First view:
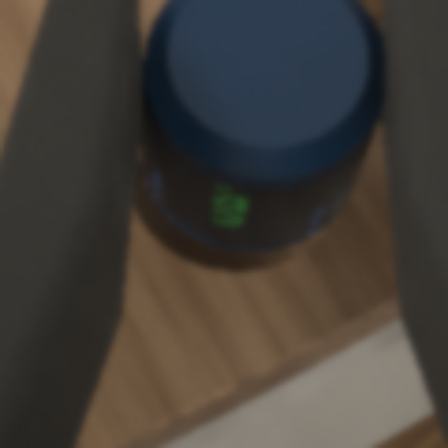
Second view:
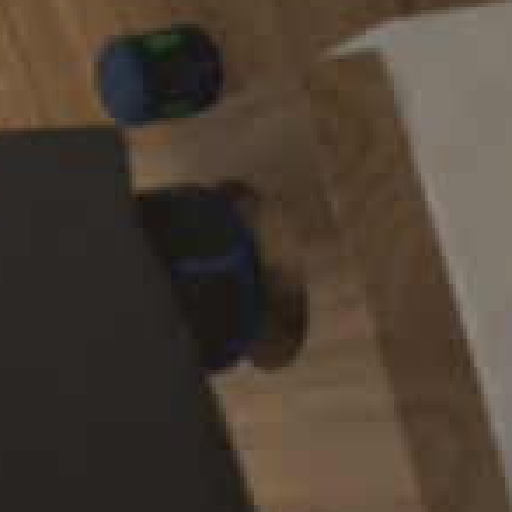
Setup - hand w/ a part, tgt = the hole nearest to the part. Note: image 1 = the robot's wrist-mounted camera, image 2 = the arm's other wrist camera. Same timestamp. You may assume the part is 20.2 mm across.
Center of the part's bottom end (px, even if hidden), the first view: (249, 158)
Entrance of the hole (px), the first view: (237, 167)
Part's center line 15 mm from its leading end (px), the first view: (261, 95)
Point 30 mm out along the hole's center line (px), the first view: (232, 47)
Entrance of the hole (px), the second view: (250, 275)
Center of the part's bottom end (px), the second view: (221, 275)
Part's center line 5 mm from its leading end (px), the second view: (179, 282)
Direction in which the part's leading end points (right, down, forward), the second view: [0.90, -0.17, 0.39]
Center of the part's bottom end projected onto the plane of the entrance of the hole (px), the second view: (252, 266)
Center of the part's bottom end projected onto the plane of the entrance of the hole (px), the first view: (249, 171)
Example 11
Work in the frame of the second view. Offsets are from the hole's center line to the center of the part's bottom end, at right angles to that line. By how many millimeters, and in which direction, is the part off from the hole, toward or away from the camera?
1 mm toward the camera
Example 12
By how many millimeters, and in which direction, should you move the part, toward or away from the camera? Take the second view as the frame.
1 mm away from the camera
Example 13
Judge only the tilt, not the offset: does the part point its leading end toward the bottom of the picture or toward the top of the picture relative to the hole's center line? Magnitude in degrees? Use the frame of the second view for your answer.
5° down
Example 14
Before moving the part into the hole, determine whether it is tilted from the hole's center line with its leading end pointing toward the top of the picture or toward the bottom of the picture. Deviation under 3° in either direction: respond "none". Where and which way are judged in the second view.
Down
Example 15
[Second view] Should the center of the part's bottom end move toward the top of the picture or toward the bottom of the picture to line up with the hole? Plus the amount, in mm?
1 mm down
